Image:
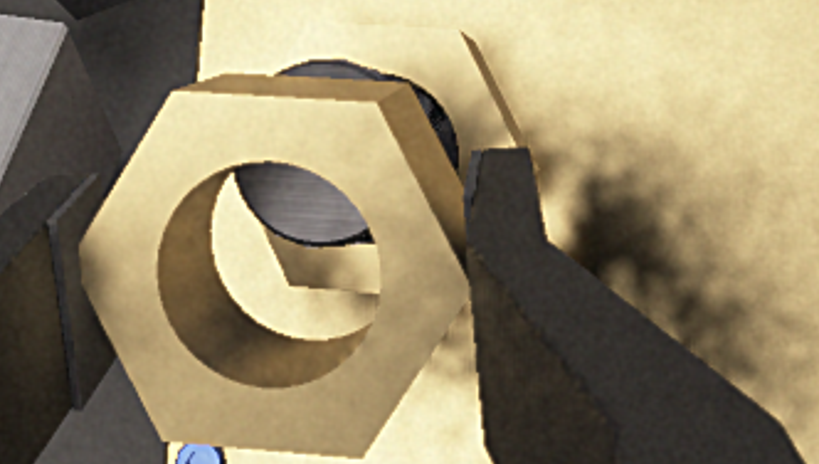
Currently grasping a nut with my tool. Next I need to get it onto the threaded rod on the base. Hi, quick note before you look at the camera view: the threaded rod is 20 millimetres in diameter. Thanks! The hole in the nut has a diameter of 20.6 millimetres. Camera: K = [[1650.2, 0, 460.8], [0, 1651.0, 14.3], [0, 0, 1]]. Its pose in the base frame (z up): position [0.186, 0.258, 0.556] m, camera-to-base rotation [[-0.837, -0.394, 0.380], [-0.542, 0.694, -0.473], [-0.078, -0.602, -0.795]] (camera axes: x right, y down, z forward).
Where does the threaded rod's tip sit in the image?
[320, 152]
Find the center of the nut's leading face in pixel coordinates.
[311, 237]
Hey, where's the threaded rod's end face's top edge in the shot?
[321, 64]
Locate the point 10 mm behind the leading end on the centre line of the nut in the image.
[287, 258]
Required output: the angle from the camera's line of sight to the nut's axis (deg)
18
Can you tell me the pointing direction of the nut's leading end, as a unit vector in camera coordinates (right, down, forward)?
[0.14, -0.07, 0.99]
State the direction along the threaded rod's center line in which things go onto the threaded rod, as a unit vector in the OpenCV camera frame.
[0.13, 0.10, 0.99]
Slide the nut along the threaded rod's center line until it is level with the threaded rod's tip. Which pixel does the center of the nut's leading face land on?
[319, 236]
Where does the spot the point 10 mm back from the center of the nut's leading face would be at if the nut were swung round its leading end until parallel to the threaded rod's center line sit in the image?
[288, 240]
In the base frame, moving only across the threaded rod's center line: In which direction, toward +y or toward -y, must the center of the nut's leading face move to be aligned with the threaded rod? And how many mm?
6.3 mm -y
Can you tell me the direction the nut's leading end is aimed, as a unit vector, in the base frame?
[0.28, -0.59, -0.76]
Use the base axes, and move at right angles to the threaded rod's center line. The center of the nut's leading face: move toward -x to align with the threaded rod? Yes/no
No
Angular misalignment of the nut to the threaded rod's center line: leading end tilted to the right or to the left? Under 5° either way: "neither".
neither
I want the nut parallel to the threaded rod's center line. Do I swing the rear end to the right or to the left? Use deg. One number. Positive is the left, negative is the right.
-1
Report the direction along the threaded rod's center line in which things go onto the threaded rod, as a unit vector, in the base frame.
[0.23, -0.46, -0.86]
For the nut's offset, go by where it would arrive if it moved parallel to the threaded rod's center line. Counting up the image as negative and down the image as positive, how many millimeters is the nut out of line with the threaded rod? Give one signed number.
+8.5 mm
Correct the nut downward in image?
No
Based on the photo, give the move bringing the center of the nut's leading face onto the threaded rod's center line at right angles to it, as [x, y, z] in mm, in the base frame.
[3.7, -6.3, 4.4]
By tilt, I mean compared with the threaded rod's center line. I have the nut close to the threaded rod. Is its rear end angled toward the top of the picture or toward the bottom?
Bottom
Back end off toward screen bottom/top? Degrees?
Toward screen bottom, 10°
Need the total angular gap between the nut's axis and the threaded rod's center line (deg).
10
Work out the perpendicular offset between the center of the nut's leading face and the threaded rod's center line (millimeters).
8.5
